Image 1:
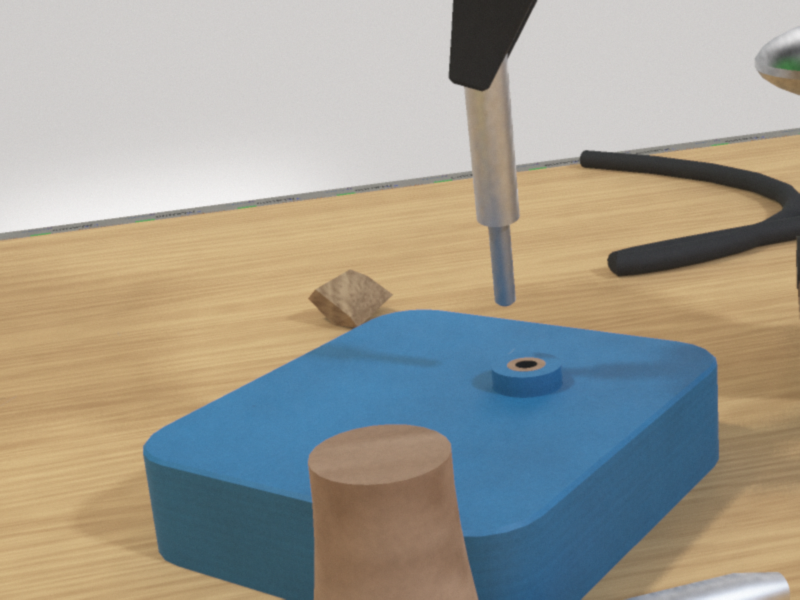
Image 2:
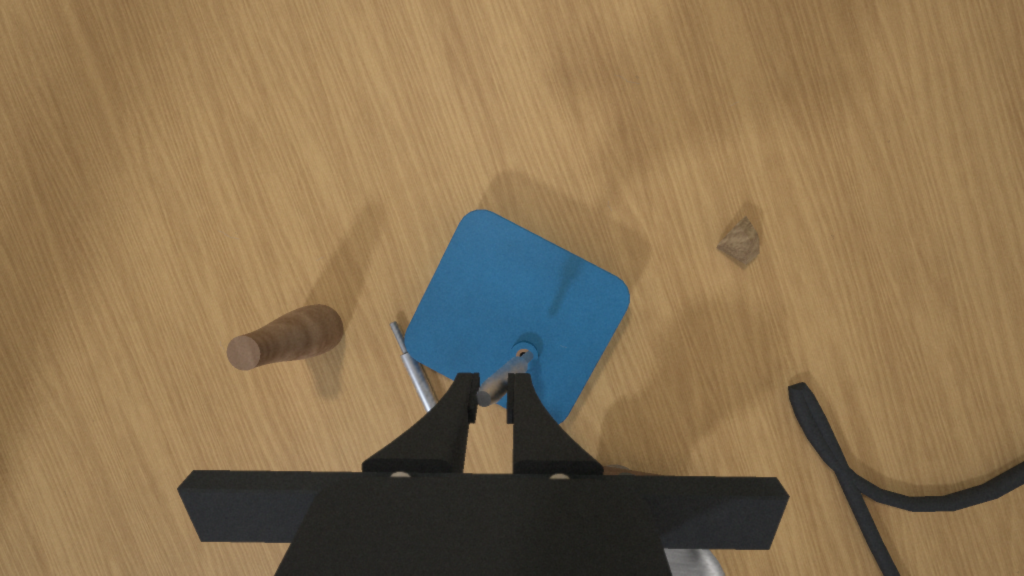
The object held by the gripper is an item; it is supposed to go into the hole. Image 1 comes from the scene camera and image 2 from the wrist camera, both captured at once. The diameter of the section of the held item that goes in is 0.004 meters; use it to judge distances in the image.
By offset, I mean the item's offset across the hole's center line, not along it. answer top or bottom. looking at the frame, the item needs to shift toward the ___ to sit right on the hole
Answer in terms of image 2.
bottom
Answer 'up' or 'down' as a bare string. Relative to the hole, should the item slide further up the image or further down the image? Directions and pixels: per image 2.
down
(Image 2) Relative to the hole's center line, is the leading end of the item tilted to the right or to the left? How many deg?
12.2° right
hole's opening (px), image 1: (526, 364)
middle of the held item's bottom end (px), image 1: (505, 302)
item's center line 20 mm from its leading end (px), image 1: (497, 207)
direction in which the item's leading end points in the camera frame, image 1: [0.11, 0.86, 0.49]
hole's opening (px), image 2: (523, 356)
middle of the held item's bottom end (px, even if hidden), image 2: (529, 355)
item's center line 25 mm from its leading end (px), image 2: (513, 370)
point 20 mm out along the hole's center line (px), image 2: (521, 367)
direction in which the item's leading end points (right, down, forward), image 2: [0.29, -0.08, 0.95]
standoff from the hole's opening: 11.4 mm
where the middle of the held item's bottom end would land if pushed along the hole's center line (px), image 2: (530, 349)
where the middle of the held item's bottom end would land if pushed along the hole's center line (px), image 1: (509, 359)
